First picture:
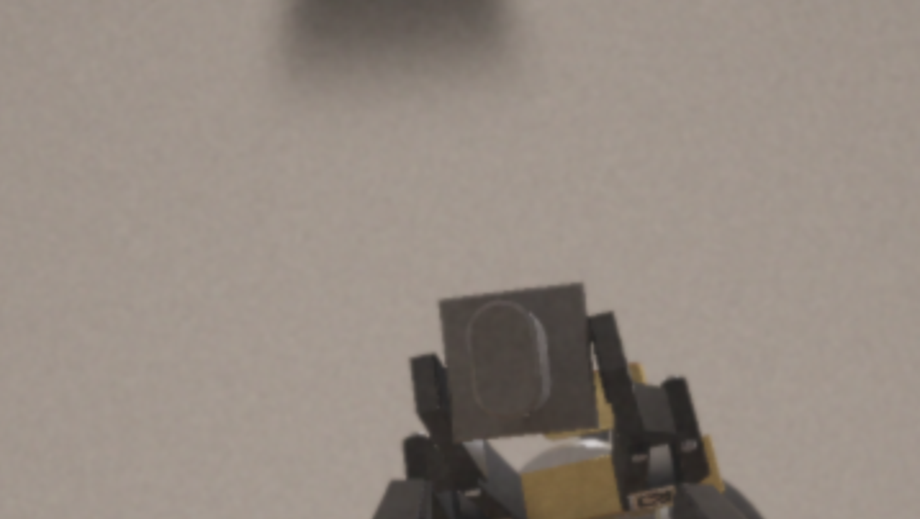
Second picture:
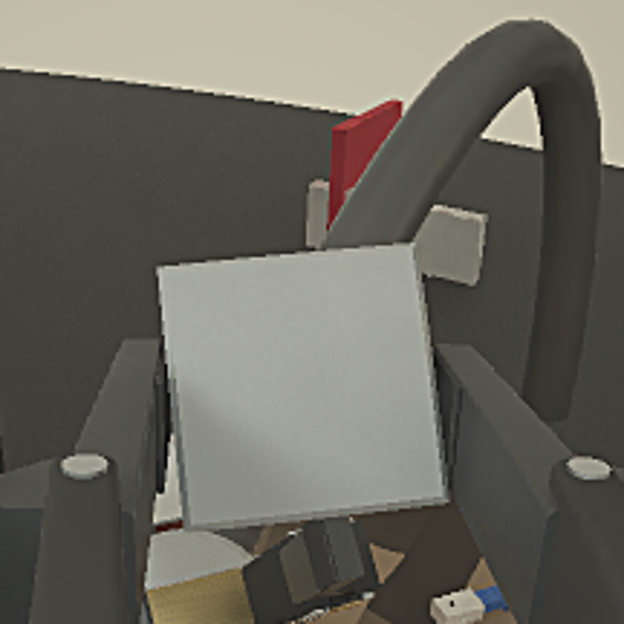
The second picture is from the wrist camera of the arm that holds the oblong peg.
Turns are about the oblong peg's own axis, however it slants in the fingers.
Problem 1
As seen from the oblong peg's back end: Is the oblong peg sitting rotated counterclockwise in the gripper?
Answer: Yes
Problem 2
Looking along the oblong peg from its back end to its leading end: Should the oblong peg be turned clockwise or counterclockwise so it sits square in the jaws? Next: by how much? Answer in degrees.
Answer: 7 deg clockwise
